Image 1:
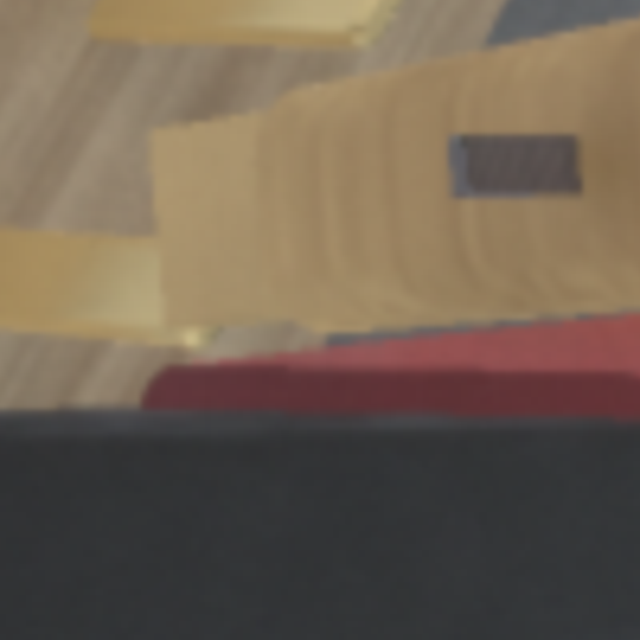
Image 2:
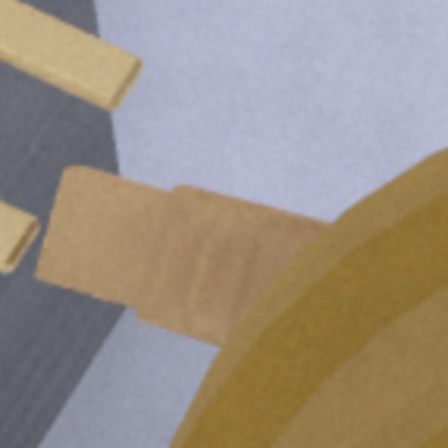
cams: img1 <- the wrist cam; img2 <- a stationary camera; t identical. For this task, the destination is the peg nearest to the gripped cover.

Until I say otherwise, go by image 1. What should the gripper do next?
Tilt the gripped cover's rear end 9° toward the bottom of the picture and 4° toward the viewer, pivoting on its leading end. Turn it 30° clockwise, as seen from its rear end. Move the gripped cover 3.8 mm toward the bottom of the picture and 3.5 mm away from the viewer. Then slide it straight on.
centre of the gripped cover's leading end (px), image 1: (208, 228)
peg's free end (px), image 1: (225, 296)
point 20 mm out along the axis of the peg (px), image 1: (465, 316)
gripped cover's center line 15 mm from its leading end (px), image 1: (408, 200)
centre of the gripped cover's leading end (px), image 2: (57, 221)
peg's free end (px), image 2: (25, 248)
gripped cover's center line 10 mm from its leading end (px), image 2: (155, 250)
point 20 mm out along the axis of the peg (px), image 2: (205, 334)
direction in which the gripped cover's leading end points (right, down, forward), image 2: [-0.95, -0.27, 0.14]
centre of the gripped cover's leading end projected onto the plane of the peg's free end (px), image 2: (31, 209)
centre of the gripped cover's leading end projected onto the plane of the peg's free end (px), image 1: (175, 226)

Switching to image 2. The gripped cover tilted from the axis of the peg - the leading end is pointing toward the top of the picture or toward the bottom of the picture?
down

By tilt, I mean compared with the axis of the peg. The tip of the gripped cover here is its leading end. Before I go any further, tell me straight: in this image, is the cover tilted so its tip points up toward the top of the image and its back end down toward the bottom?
No
